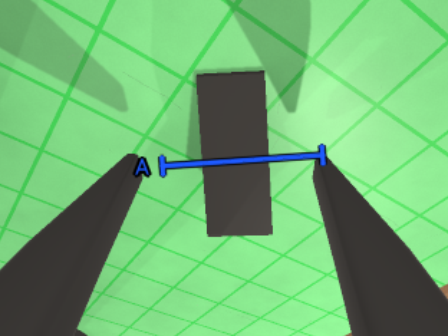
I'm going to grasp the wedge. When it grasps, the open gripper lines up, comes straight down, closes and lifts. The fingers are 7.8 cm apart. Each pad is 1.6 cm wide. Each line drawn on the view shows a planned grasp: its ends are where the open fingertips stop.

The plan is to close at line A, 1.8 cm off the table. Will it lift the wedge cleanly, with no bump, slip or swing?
Yes
